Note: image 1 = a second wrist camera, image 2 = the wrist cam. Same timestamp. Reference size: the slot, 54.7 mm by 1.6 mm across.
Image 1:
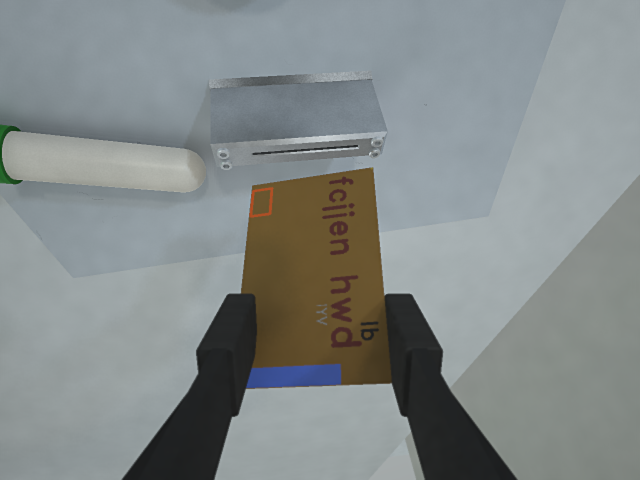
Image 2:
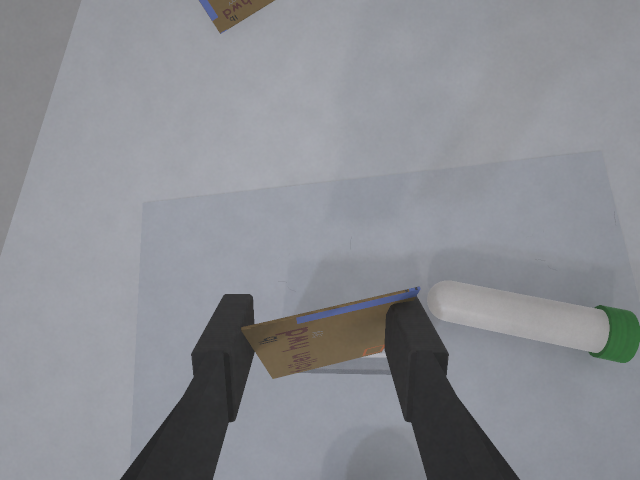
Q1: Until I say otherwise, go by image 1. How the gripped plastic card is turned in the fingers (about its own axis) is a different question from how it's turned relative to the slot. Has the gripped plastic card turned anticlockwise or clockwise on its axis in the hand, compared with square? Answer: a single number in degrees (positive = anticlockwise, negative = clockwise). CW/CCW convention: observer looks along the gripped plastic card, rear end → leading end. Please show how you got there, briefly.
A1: Across its leading end, its midline runs from (255, 185) to (369, 167)
Square in the fingers, that would run from (251, 176) to (369, 176)
So it's rolled about 13° anticlockwise
Answer: 13

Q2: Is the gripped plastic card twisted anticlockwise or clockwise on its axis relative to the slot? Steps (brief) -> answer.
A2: Across its leading end, its midline runs from (255, 185) to (369, 167)
Matched to the slot, that would run from (251, 175) to (369, 178)
So it's rolled about 16° anticlockwise
Answer: Anticlockwise

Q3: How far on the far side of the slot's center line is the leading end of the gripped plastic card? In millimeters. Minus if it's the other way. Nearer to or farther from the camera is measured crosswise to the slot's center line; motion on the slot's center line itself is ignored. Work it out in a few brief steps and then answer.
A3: Image 1: leading end at (310, 176), slot at (306, 150)
Image 2: leading end at (327, 364), slot at (332, 342)
Let g be the gap along the axis, d the offset away from image 1's camera, and s the offset to the right in image 1
s ≈ 0.2 mm
In image 1 it looks 11.2 mm out along the axis: 0.73 g + 0.68 d = 11.2
In image 2 it looks -8.3 mm out along the axis: 0.25 g + 0.91 d + 0.34 s = -8.3
Solving: g = 32.1 mm, d = -18.0 mm
Answer: -18.0

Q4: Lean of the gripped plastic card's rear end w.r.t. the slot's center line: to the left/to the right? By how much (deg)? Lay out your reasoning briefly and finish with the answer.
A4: Leading end at (310, 176)
50 mm back along its center line: (309, 283)
If it were straight, that would be at (328, 281)
The difference has a component of 18.8 px to the left
At about 2.7 px/mm, that's 18.8 / 2.7 = 7.0 mm
Its rear end leans asin(7.0 / 50) = 8° that way, so its leading end points to the right
Answer: Left, 8°

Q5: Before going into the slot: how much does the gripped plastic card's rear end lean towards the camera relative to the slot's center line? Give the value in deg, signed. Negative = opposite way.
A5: 0
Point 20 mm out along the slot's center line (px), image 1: (311, 181)
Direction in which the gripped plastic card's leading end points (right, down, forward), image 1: [0.00, -0.87, 0.49]
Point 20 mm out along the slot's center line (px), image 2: (327, 333)
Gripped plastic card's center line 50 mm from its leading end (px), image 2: (330, 338)
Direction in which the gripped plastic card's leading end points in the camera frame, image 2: [0.00, 0.47, 0.88]
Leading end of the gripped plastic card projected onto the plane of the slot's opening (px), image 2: (334, 375)
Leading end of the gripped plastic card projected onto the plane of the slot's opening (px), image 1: (302, 124)
